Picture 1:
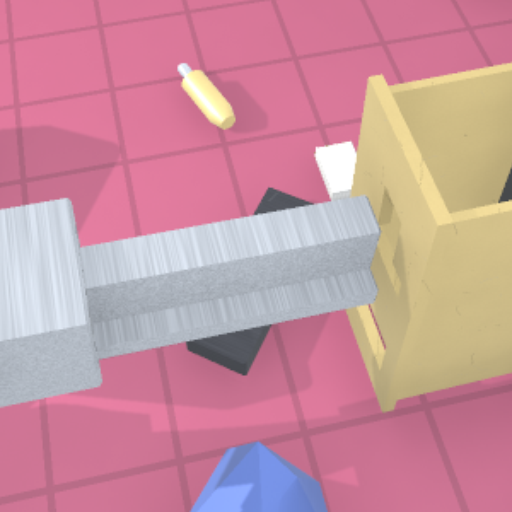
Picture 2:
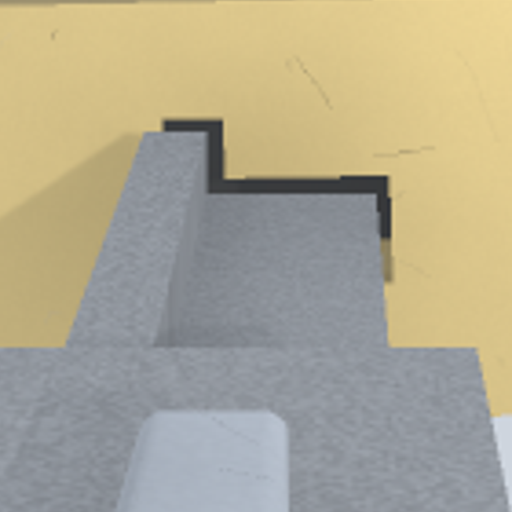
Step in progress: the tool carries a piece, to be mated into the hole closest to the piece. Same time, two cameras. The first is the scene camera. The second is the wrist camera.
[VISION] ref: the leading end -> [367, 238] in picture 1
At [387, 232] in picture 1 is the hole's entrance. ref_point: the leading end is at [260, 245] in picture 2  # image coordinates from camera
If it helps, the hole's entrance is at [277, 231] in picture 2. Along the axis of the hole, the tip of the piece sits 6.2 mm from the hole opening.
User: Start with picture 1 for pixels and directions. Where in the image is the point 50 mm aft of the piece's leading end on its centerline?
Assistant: [211, 269]
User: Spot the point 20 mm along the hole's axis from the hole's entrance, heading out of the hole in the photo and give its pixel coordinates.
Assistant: [325, 245]
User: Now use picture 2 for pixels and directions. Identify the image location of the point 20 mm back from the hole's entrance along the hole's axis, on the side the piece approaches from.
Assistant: [266, 283]
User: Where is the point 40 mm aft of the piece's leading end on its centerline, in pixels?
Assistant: [246, 367]
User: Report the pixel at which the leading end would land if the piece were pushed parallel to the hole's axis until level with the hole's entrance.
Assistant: [263, 230]
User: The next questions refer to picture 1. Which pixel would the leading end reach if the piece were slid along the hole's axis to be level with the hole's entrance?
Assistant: [386, 234]
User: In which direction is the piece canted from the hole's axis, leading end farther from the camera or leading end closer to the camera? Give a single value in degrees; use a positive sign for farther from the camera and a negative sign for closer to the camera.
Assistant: 2
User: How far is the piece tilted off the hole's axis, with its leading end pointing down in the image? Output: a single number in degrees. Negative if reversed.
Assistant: 1
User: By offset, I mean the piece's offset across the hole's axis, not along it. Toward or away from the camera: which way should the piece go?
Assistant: Toward the camera
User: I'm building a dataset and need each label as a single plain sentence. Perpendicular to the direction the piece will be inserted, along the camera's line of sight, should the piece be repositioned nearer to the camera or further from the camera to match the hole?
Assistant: It should be repositioned nearer to the camera.
